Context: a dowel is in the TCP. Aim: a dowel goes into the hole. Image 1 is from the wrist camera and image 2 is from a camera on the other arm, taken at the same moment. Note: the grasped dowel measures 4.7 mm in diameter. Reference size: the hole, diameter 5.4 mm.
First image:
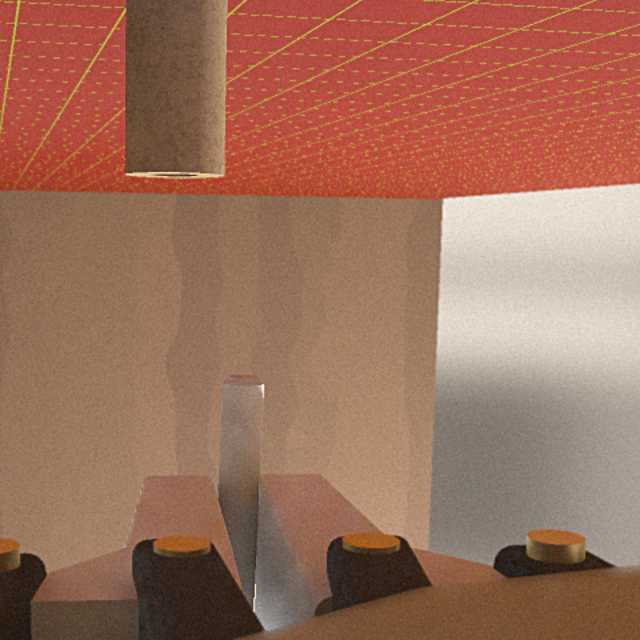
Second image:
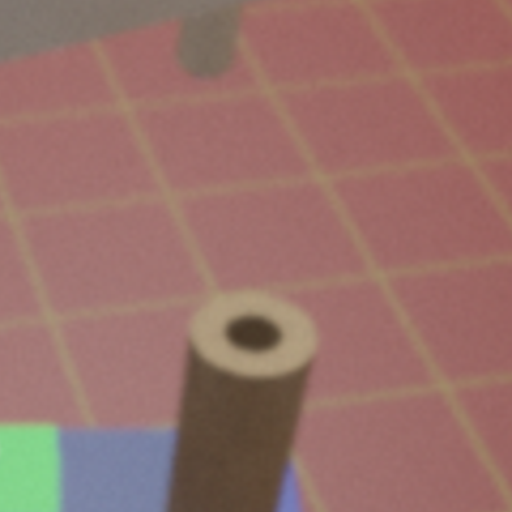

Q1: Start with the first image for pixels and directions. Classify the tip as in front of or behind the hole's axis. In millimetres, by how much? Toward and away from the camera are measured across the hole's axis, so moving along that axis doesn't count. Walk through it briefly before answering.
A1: The first image: tip at [243, 376], hole at [174, 175]
The second image: tip at [203, 67], hole at [253, 333]
Let g be the gap along the axis, d the offset away from the first image's camera, and s the offset to the right in the first image
s ≈ 8.2 mm
In the first image it looks 22.4 mm out along the axis: 1.0 g + 0.06 d = 22.4
In the second image it looks -7.8 mm across the axis (right is positive): 0.8 d - 0.6 s = -7.8
Solving: g = 22.6 mm, d = -3.6 mm
So: In front, 3.6 mm
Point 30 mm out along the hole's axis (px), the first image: [171, 433]
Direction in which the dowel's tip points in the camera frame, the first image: [0.04, -0.99, -0.13]
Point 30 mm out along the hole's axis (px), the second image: [310, 22]
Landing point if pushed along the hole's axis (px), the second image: [174, 290]
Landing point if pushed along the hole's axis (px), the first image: [247, 174]
